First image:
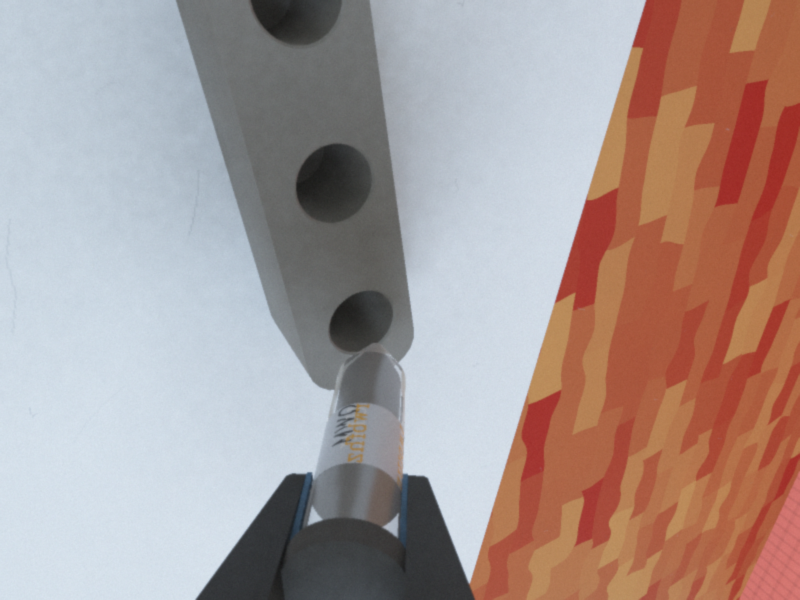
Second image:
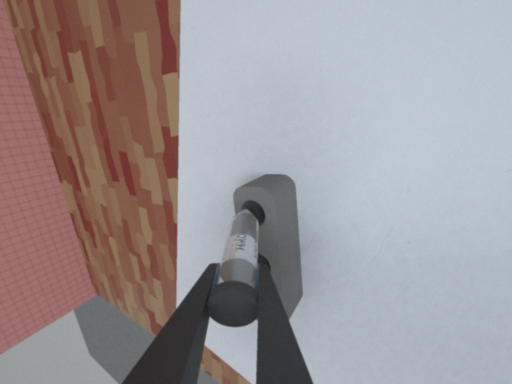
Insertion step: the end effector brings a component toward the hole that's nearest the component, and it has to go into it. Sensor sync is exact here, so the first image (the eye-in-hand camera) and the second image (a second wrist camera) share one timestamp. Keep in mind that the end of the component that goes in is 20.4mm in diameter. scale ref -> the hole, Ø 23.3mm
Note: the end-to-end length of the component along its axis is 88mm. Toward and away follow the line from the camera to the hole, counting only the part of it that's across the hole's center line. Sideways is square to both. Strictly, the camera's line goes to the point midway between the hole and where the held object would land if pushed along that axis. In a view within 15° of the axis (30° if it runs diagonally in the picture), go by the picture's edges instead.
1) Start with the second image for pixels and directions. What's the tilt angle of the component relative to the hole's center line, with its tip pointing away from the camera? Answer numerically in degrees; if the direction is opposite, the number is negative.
20
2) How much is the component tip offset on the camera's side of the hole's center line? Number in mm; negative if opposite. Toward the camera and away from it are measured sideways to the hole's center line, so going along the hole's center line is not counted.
3.3
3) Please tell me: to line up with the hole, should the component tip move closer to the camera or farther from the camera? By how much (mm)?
farther, 3.3 mm
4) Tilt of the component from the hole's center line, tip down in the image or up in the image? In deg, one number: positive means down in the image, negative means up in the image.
-23
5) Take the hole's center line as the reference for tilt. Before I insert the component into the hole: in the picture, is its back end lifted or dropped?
Dropped
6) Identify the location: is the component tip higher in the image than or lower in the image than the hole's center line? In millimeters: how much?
higher, 4.2 mm
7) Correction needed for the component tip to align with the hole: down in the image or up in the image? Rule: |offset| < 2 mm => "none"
down
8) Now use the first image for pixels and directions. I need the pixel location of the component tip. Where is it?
(375, 349)
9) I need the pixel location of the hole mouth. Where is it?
(362, 323)
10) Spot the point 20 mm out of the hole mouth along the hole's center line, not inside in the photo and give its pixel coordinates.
(390, 354)
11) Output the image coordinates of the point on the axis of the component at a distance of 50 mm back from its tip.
(362, 452)
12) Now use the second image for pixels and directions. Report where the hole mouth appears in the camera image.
(252, 213)
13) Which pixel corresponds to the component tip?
(246, 211)
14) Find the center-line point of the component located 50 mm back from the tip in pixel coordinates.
(240, 254)
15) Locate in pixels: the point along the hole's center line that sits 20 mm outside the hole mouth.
(238, 223)
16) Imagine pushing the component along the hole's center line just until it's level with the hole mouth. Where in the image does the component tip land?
(252, 207)
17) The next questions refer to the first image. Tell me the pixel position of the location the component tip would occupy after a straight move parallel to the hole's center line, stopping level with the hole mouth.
(364, 336)
